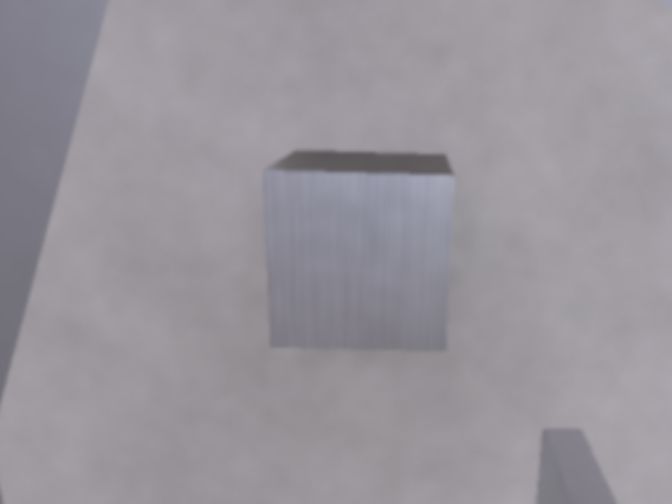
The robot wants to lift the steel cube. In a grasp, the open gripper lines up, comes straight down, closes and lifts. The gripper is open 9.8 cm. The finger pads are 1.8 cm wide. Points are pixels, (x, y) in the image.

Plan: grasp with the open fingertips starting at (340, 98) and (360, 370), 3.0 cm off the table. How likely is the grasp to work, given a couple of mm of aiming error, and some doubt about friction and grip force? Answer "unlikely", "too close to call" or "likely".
likely
